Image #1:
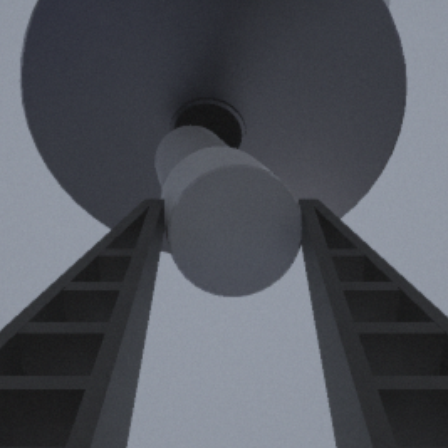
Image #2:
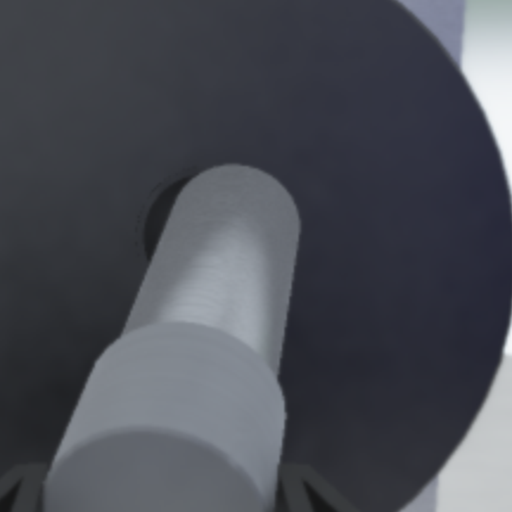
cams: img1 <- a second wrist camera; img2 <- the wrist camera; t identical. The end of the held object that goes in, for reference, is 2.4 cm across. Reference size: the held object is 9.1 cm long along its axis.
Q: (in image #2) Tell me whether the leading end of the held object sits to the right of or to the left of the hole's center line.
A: Right
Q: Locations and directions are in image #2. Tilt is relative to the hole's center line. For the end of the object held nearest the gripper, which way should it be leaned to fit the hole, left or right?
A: right
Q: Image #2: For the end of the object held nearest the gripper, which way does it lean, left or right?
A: left
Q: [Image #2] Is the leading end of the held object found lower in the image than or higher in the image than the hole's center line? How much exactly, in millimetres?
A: Higher, 2.5 mm
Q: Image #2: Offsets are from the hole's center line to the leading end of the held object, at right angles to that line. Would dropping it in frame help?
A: Yes
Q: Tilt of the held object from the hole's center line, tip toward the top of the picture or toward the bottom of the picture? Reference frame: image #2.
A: Up
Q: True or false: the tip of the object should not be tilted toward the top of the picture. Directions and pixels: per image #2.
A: True
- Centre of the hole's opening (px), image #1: (207, 135)
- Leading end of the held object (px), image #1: (191, 161)
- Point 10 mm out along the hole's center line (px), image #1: (205, 148)
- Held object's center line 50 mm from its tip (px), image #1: (210, 191)
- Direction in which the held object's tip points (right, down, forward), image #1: [-0.16, -0.20, 0.97]
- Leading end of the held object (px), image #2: (234, 227)
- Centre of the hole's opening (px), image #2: (204, 236)
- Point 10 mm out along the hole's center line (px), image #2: (208, 239)
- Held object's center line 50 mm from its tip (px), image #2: (198, 358)
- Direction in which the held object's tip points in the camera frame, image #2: [0.16, -0.55, 0.82]
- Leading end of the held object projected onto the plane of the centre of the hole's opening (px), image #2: (227, 224)
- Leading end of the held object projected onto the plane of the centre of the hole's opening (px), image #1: (194, 141)
